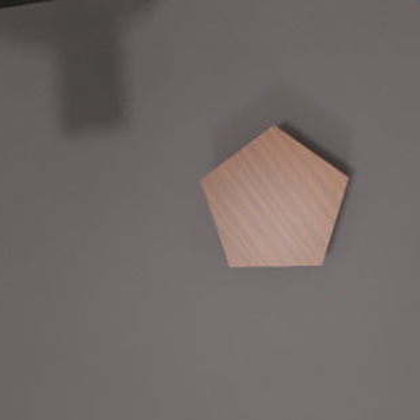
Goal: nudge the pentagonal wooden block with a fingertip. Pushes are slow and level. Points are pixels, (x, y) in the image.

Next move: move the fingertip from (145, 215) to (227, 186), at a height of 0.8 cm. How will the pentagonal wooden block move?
It slides, and turns clockwise by about 15° (seen from above).
